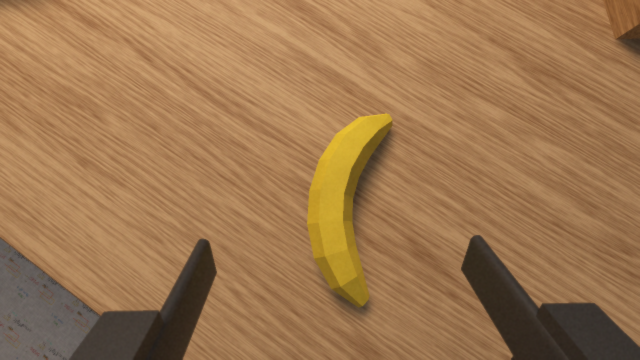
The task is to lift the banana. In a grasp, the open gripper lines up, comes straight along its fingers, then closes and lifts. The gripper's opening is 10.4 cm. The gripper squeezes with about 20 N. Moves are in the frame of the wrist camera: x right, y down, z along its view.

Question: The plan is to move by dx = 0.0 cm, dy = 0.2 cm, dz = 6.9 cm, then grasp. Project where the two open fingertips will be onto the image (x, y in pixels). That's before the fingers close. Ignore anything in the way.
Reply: [253, 232] and [410, 230]

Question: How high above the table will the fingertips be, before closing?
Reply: 1.2 cm

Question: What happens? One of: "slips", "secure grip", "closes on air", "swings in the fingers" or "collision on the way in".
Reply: secure grip
